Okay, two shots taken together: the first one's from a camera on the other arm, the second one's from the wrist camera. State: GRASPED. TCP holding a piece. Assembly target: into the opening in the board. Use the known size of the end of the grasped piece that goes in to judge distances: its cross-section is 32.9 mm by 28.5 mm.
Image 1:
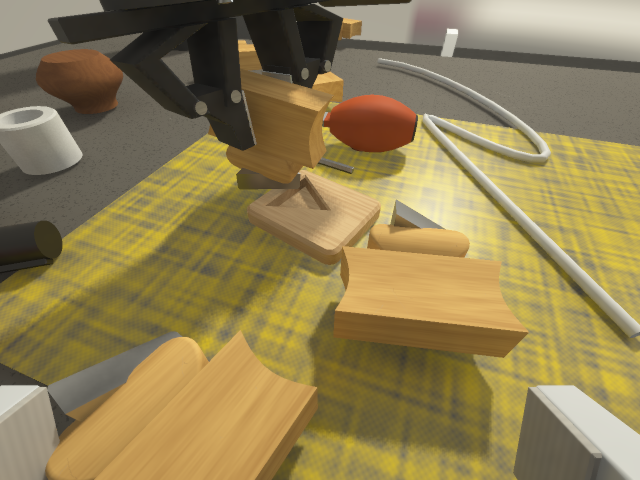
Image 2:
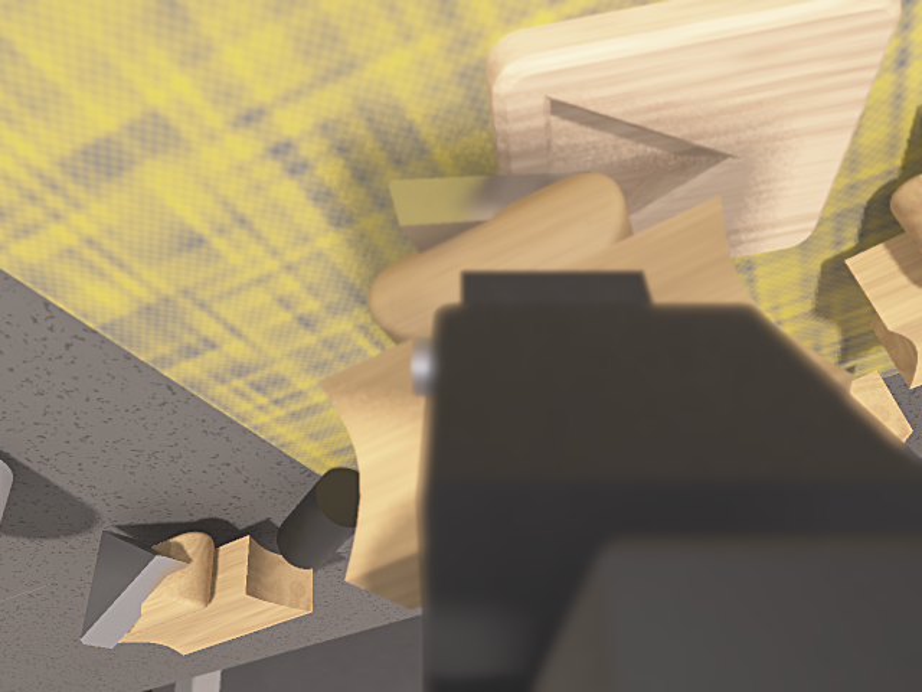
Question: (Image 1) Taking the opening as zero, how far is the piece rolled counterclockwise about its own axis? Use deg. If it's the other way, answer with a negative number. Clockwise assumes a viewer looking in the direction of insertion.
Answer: 15
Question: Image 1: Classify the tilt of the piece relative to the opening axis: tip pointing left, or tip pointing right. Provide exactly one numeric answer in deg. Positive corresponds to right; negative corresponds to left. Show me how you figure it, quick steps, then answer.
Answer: Tip at (268, 178)
50 mm back along its center line: (265, 87)
If it were straight, that would be at (255, 83)
The difference has a component of 9.8 px right
At about 2.28 px/mm, that's 9.8 / 2.28 = 4.3 mm
Its tail end leans asin(4.3 / 50) = 5° that way, so its tip points left
So: -5
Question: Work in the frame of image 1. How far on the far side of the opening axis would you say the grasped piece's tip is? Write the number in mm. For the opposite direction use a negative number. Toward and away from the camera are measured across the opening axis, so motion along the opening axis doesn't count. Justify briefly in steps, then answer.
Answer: Image 1: tip at (268, 178), opening at (299, 195)
Image 2: tip at (485, 221), opening at (612, 183)
Let g be the gap along the axis, d the offset away from image 1's camera, and s the offset to the right in image 1
s ≈ -15.7 mm
In image 1 it looks 10.3 mm out along the axis: 0.8 g + 0.59 d + 0.04 s = 10.3
In image 2 it looks -2.5 mm out along the axis: 0.69 g - 0.65 d - 0.32 s = -2.5
Solving: g = 2.9 mm, d = 14.6 mm
So: 14.6
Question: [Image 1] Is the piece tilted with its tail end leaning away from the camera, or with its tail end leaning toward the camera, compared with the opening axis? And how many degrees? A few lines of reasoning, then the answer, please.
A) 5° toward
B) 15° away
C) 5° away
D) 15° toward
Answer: Tip at (268, 178)
50 mm back along its center line: (265, 87)
If it were straight, that would be at (255, 83)
The difference has a component of 3.4 px toward the camera
At about 0.77 px/mm, that's 3.4 / 0.77 = 4.4 mm
Its tail end leans asin(4.4 / 50) = 5° that way, so its tip points away from the camera
So: A
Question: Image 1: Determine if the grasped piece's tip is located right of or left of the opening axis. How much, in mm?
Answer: left, 15.7 mm
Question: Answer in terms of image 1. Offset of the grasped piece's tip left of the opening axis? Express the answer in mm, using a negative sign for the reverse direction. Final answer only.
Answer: 15.7
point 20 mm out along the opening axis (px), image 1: (297, 163)
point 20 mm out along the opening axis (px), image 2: (648, 273)
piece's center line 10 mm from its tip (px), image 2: (502, 265)
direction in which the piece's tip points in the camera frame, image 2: [-0.24, -0.77, 0.59]
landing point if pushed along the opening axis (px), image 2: (482, 210)
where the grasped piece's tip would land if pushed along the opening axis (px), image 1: (269, 182)
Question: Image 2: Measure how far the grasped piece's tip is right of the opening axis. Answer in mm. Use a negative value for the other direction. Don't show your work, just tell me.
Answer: -21.2
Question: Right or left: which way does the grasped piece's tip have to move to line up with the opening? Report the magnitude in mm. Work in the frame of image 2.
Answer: right, 21.2 mm
